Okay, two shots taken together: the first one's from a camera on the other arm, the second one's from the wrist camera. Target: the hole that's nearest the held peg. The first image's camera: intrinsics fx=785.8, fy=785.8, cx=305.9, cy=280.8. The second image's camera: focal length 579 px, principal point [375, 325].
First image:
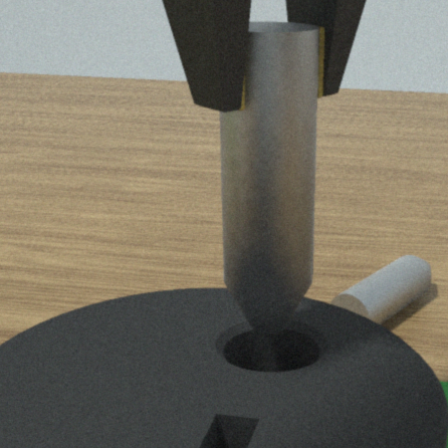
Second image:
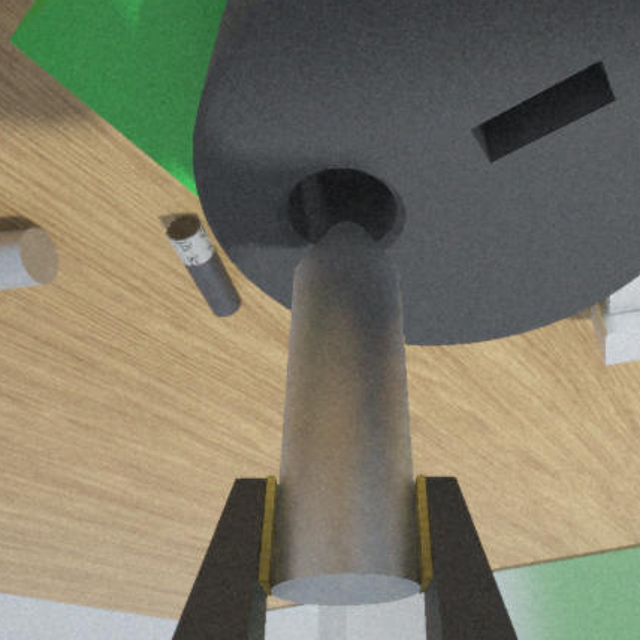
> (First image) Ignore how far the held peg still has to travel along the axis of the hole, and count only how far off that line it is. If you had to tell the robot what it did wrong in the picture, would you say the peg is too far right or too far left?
I'd say it's too far left.
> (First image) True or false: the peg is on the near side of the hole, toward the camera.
True
